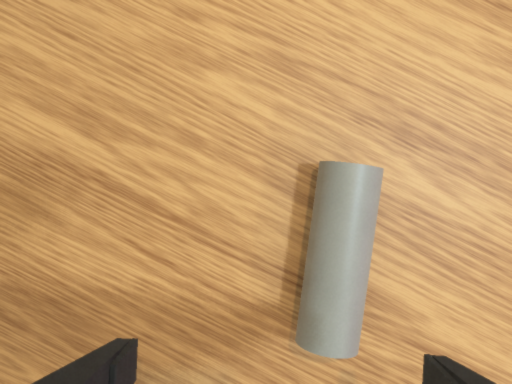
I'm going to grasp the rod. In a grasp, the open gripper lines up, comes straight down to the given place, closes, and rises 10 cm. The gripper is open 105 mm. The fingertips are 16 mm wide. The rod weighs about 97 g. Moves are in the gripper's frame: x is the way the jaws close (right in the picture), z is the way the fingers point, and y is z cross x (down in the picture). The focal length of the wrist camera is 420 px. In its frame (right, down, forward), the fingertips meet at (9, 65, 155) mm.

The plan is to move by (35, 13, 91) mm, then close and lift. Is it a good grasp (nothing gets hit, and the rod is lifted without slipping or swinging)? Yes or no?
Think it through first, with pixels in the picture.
Open fingertips: (241, 320) and (421, 330)
Their height above the table: 15 mm
Way in: clear.
The fingers overlap it by 21 mm from their tips.
Width at the pads: 36 mm
Once gripped, the pads press on it head-on.
Weight: about 97 g
Center of mass: (338, 255), 42 mm horizontally from the middle of where it's gripped
The pads can hold that.
Answer: Yes
